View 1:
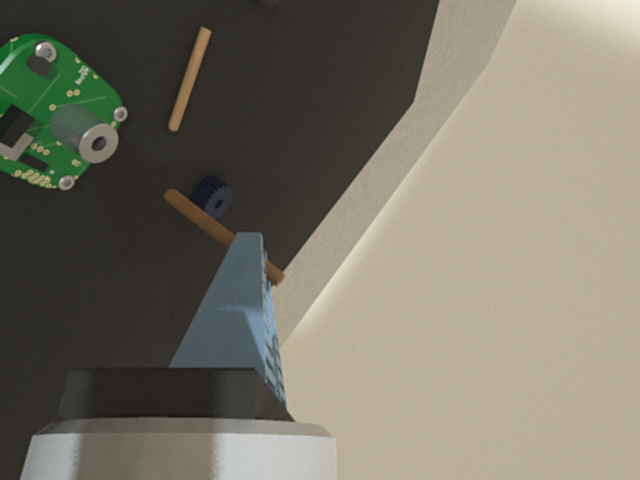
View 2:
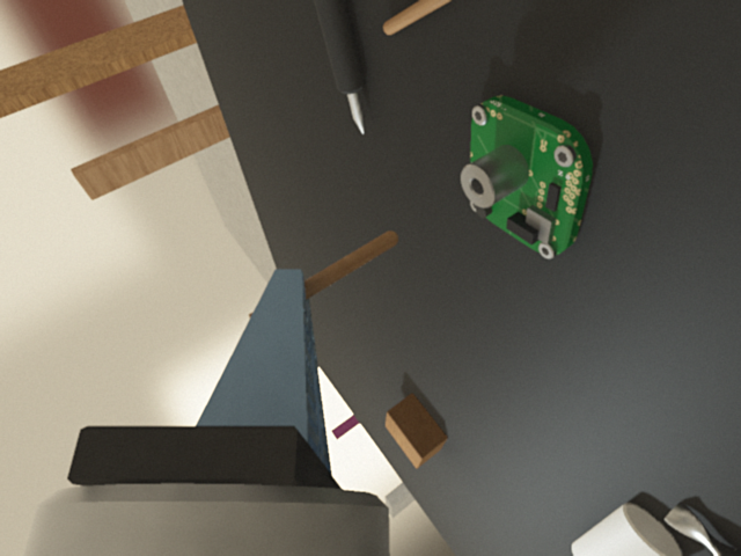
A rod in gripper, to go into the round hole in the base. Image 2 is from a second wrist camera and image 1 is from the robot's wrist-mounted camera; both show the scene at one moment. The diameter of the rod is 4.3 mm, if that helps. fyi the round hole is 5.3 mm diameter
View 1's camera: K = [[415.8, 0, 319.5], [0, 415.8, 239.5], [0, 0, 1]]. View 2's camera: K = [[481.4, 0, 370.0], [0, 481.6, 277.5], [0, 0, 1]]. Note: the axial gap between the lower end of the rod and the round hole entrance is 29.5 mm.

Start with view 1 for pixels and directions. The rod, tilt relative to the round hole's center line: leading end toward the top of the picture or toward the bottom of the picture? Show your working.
Leading end at [167, 192]
30 mm back along its center line: [241, 249]
If it were straight, that would be at [242, 246]
The difference has a component of 3.9 px toward the bottom of the picture
At about 3.48 px/mm, that's 3.9 / 3.48 = 1.1 mm
Its rear end leans asin(1.1 / 30) = 2° that way, so its leading end points toward the top of the picture
=> Up

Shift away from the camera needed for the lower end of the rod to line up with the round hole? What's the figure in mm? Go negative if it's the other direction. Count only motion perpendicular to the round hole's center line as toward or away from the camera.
-0.1

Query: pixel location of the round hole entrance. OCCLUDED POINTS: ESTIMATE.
[100, 144]

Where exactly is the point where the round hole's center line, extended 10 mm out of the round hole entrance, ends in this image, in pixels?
[122, 160]

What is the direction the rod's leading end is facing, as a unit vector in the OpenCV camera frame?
[-0.79, -0.58, 0.20]

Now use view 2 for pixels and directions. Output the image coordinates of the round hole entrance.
[476, 187]

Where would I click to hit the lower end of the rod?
[396, 235]

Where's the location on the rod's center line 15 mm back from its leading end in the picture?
[352, 261]

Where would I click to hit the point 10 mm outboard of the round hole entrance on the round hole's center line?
[450, 203]

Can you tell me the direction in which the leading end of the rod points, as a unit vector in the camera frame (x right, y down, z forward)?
[0.79, -0.50, 0.36]

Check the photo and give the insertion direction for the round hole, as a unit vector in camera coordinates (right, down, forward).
[0.81, -0.50, 0.31]

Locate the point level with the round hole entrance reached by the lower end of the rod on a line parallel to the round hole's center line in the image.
[476, 187]

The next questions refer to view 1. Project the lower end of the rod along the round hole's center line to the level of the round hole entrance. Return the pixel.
[100, 144]
